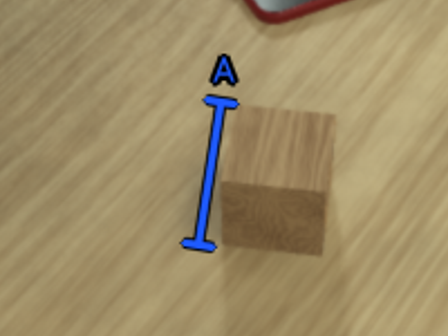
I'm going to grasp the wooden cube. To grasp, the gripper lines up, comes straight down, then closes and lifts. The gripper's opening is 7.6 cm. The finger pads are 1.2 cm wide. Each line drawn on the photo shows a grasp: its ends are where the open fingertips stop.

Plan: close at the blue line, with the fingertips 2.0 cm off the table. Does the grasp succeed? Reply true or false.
false
